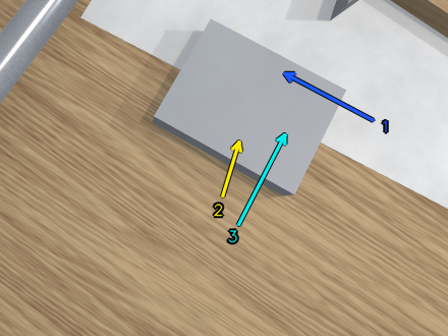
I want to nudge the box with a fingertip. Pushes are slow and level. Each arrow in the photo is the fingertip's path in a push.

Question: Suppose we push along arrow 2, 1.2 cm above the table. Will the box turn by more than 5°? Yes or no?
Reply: No

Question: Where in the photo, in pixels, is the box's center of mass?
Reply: (246, 106)
